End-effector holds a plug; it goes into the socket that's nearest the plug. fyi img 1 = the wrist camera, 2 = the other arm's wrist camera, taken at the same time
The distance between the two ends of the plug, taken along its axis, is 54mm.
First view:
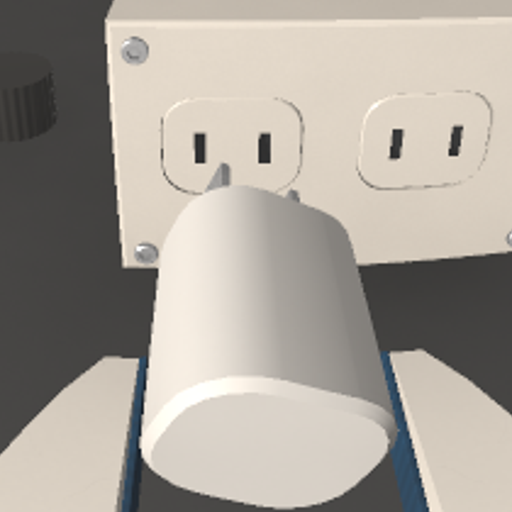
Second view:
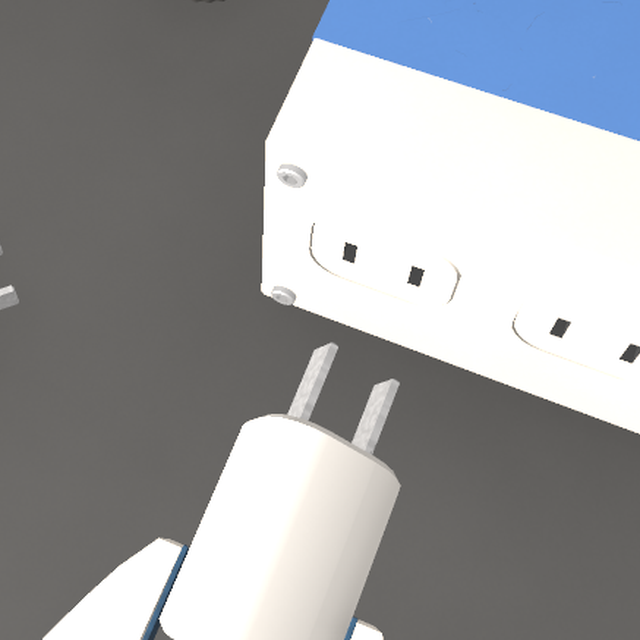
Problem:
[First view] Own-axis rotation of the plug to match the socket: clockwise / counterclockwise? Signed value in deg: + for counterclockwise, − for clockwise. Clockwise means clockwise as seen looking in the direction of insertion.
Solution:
25
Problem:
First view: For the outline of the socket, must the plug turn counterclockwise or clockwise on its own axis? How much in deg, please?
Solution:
Counterclockwise, 25°
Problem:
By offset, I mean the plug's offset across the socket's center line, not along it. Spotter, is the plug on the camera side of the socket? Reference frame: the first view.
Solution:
Yes
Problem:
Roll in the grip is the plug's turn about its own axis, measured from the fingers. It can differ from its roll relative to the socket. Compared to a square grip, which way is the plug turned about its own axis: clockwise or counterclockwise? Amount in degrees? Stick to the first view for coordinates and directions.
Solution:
Clockwise, 25°
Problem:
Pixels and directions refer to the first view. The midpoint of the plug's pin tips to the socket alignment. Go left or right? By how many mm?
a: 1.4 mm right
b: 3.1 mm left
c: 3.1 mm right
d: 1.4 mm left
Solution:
b
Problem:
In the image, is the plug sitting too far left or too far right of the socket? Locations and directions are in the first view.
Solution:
Right
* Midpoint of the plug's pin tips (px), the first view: [251, 190]
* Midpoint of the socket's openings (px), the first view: [232, 148]
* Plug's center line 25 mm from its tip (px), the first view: [258, 288]
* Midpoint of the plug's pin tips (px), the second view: [357, 364]
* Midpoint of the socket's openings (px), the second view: [382, 264]
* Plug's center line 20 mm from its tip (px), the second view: [315, 468]
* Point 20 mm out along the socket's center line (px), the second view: [344, 358]
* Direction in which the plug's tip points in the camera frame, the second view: [0.40, -0.84, 0.38]
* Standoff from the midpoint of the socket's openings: 22.2 mm
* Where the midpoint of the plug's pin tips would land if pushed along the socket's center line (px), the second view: [400, 257]
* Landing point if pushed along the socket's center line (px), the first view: [247, 126]
